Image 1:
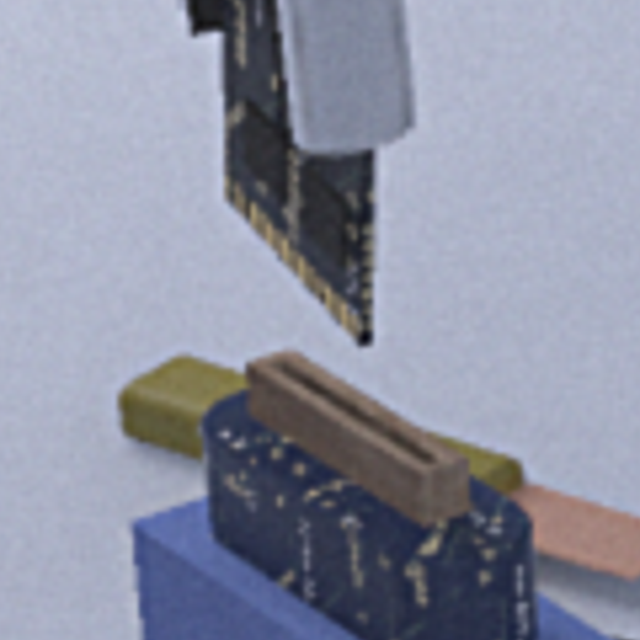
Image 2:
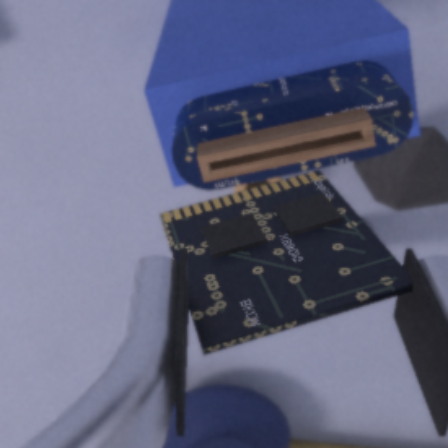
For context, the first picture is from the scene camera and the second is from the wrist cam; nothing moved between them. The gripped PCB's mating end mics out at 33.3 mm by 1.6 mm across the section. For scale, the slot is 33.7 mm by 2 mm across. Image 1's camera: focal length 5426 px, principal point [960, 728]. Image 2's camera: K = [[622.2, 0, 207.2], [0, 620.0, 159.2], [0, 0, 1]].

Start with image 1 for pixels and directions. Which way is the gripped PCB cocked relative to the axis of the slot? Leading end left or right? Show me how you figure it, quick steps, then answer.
Leading end at [297, 270]
10 mm back along its center line: [297, 203]
If it were straight, that would be at [290, 193]
The difference has a component of 5.9 px right
At about 8.56 px/mm, that's 5.9 / 8.56 = 0.7 mm
Its rear end leans asin(0.7 / 10) = 4° that way, so its leading end points left
So: left

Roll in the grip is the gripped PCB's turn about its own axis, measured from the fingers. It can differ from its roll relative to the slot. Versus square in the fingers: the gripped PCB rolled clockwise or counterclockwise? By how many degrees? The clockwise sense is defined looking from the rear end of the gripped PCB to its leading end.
counterclockwise, 10°

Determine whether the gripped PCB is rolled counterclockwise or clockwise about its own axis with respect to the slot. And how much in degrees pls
clockwise, 4°

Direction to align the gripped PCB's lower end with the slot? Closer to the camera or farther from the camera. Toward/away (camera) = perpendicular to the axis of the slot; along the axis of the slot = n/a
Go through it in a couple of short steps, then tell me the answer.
Image 1: leading end at [297, 270], slot at [354, 409]
Image 2: leading end at [240, 194], slot at [285, 151]
Let g be the gap along the axis, d the offset away from image 1's camera, and s the offset to the right in image 1
s ≈ -5.5 mm
In image 1 it looks 16.8 mm out along the axis: 0.9 g + 0.44 d = 16.8
In image 2 it looks -10.6 mm across the axis (right is positive): -0.84 d + 0.54 s = -10.6
Solving: g = 14.2 mm, d = 9.1 mm
So: closer

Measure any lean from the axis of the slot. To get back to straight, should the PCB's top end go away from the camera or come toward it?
Away

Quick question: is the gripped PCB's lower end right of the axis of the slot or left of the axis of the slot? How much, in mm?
left, 5.5 mm

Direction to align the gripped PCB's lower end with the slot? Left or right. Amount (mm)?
right, 5.5 mm

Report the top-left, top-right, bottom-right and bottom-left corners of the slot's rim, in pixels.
[270, 363], [285, 358], [441, 456], [426, 461]

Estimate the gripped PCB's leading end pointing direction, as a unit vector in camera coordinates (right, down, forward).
[-0.09, 0.74, 0.67]

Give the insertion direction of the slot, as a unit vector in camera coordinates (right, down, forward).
[0.01, 0.87, 0.50]

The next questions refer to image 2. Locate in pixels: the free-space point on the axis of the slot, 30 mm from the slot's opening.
[303, 225]

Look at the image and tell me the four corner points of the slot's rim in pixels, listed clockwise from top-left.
[209, 163], [362, 130], [363, 139], [211, 171]

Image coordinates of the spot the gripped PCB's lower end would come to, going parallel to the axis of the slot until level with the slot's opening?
[238, 162]

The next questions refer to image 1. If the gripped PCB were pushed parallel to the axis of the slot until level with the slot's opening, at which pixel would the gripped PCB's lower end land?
[305, 379]
